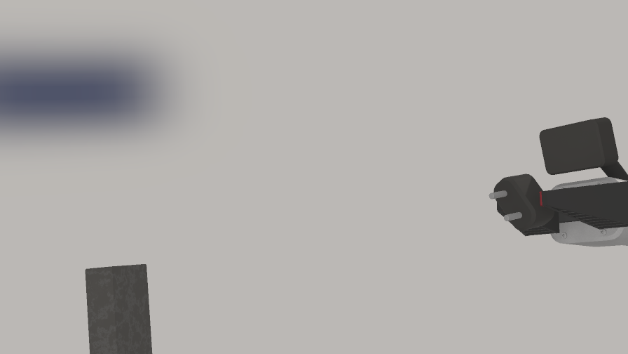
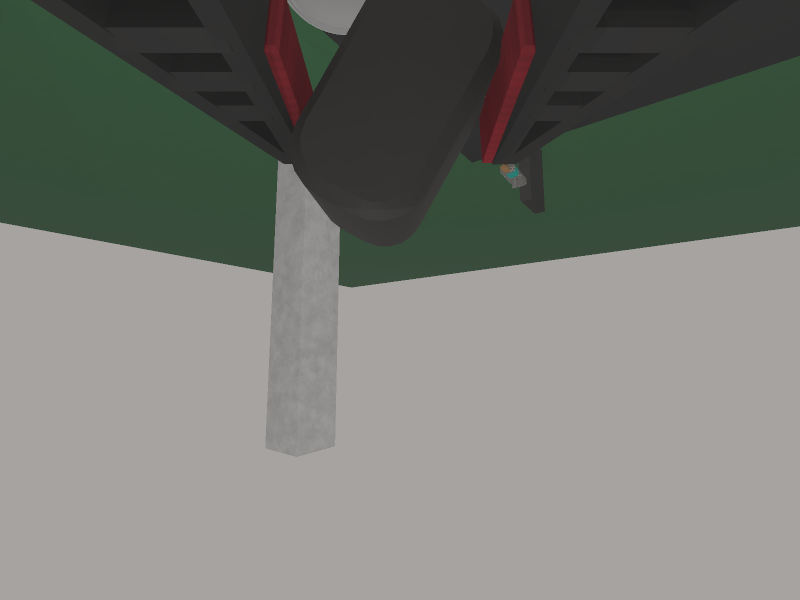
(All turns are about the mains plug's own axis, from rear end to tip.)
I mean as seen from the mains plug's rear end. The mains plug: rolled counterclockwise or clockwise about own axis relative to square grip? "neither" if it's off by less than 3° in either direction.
clockwise
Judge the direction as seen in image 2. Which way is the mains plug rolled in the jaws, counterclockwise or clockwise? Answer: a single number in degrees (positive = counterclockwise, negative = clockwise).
-28.9
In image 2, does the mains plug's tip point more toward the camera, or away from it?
away
